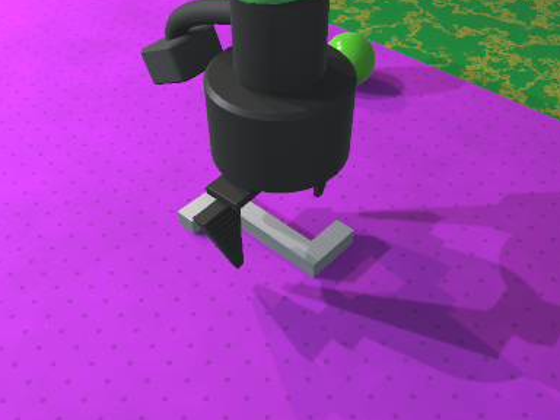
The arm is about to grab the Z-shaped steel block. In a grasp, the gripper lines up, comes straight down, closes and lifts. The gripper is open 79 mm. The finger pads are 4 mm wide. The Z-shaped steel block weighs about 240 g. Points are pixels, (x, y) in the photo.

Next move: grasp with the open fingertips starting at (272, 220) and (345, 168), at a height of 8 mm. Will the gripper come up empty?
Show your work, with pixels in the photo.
Way in: a finger hits the Z-shaped steel block at (273, 217).
Answer: Yes.
